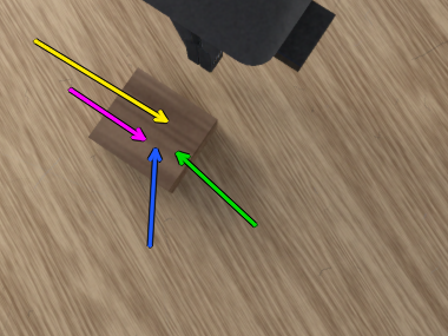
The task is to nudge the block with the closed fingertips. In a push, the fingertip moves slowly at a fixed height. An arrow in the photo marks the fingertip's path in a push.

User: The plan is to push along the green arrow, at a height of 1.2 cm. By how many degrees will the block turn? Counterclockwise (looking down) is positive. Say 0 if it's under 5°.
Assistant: 0
